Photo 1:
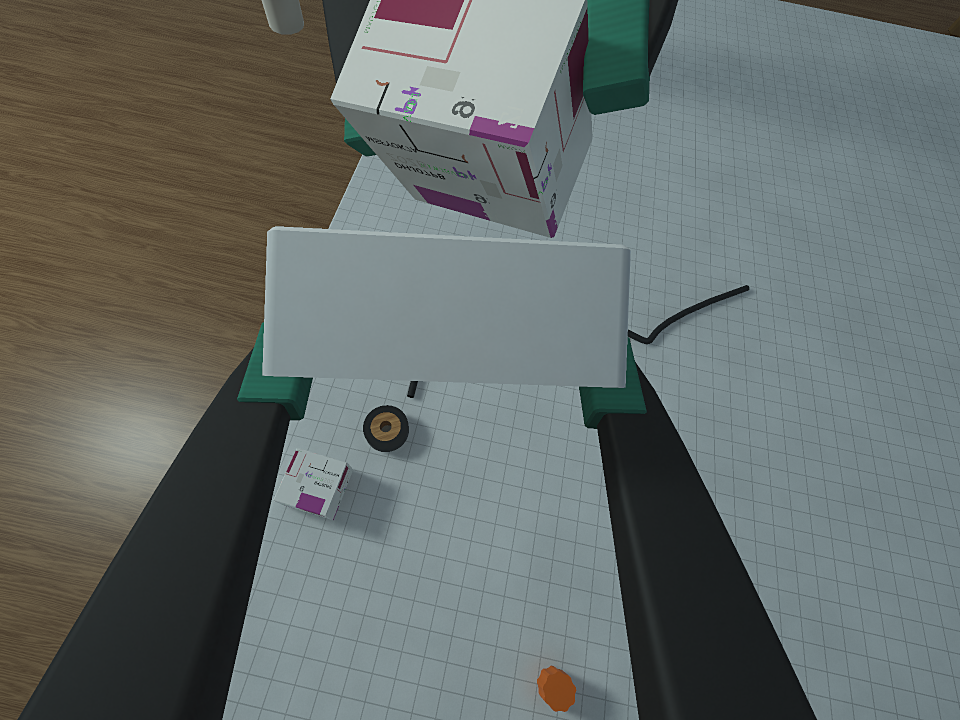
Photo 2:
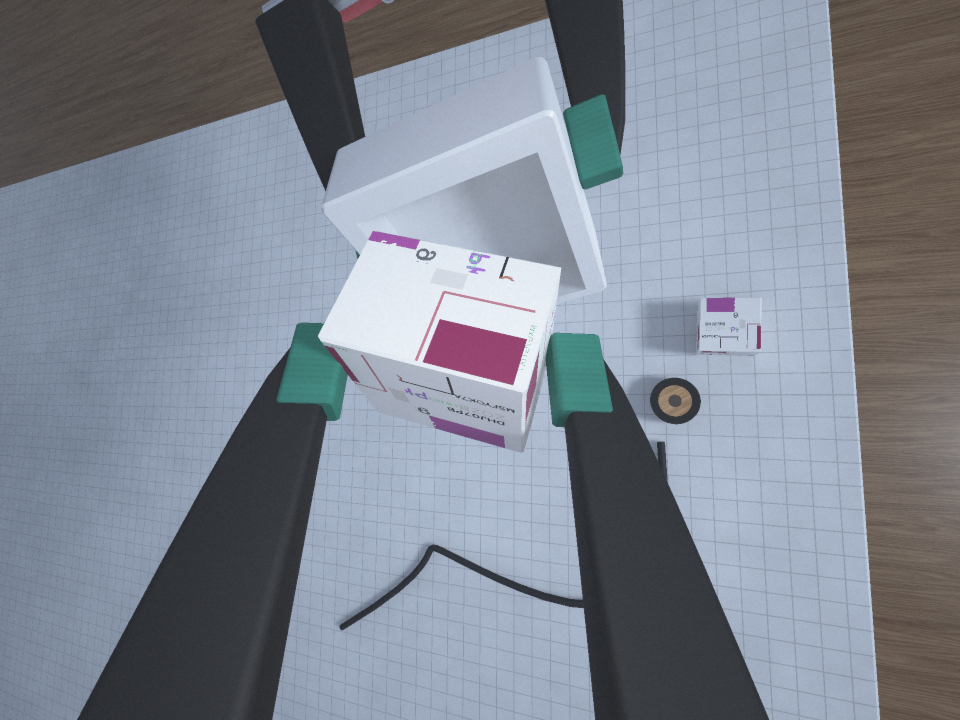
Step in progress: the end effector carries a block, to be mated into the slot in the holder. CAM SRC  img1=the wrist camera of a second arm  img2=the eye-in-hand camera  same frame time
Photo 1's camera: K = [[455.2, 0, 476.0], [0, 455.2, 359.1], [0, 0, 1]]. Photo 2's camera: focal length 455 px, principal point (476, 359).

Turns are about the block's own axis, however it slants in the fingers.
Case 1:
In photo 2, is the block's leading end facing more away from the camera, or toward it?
away
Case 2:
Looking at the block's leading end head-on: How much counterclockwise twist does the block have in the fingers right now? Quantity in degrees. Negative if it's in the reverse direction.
-8.9
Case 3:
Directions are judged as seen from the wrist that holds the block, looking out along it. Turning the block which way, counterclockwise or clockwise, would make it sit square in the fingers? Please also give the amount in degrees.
clockwise, 8.9°
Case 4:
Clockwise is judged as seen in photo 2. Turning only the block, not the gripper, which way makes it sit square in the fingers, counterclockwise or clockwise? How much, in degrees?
clockwise, 8.9°
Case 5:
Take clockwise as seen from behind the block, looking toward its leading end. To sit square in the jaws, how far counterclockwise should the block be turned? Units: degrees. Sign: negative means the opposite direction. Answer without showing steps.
-8.9
